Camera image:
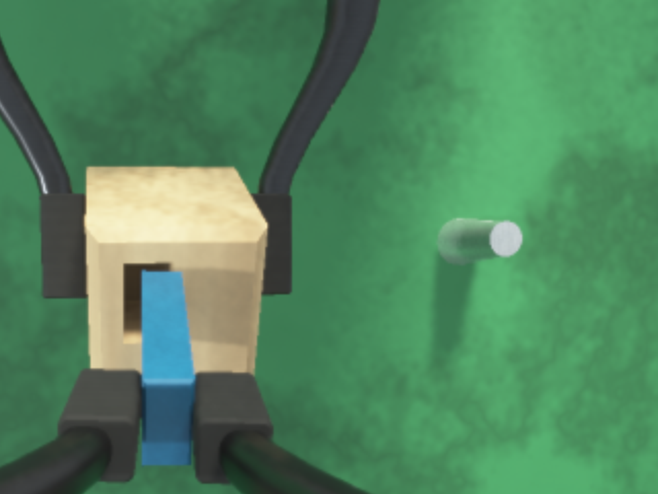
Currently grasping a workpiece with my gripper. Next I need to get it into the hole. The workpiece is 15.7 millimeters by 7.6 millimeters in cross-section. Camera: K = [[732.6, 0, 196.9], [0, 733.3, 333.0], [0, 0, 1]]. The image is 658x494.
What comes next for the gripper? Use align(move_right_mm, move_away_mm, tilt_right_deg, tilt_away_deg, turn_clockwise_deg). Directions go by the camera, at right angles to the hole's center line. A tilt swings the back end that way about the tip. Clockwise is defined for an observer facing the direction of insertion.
align(-2.4, 0.4, 3, 2, 0)
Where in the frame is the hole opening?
(148, 304)
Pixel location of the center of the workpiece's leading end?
(161, 307)
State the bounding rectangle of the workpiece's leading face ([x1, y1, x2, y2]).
[144, 272, 178, 339]
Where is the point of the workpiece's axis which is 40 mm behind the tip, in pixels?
(167, 424)
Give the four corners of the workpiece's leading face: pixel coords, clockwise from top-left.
(144, 272), (178, 272), (176, 339), (144, 339)
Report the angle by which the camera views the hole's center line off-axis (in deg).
27.1°
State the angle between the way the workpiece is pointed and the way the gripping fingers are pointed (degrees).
14.9°
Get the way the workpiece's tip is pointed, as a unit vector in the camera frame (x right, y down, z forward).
[-0.07, -0.47, 0.88]
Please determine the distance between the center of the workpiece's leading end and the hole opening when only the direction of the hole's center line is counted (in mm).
2.8 mm
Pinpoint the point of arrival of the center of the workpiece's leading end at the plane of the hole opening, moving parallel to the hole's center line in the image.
(159, 300)
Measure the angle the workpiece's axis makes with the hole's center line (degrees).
3.4°
